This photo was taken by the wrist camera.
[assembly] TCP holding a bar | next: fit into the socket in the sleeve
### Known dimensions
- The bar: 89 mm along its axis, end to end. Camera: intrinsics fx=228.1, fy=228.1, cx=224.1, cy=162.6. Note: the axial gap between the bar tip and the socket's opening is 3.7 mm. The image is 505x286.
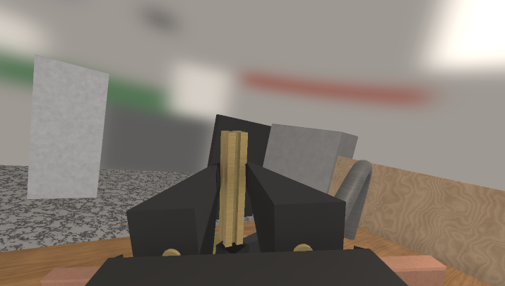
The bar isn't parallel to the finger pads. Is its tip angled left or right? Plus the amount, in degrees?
Left, 4 degrees
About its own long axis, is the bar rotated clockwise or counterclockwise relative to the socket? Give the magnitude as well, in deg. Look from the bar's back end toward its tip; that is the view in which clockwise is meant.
Clockwise, 24 degrees
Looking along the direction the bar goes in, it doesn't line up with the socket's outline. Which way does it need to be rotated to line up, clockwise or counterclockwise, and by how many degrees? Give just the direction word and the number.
counterclockwise 24
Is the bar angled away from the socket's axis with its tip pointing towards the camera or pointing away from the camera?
Towards
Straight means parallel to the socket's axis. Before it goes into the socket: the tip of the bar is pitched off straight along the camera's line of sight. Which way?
Toward the lens
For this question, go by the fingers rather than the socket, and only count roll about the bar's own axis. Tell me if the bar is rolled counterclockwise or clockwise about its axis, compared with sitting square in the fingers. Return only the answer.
Counterclockwise
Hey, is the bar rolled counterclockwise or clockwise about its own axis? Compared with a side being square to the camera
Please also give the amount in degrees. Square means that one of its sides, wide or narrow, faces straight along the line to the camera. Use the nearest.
Counterclockwise, 24 degrees
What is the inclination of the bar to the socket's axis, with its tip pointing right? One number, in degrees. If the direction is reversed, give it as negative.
-1
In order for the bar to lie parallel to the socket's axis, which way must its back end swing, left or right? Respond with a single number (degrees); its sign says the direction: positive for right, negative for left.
-1
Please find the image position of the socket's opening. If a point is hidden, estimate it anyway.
(232, 245)
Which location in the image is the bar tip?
(230, 240)
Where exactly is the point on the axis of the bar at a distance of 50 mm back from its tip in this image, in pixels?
(232, 182)
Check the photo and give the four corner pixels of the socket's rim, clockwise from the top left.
(219, 245), (232, 237), (245, 245), (233, 254)
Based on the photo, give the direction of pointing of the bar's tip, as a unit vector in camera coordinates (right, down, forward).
[-0.02, 0.97, 0.24]
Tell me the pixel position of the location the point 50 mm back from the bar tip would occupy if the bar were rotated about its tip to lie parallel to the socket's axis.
(230, 183)
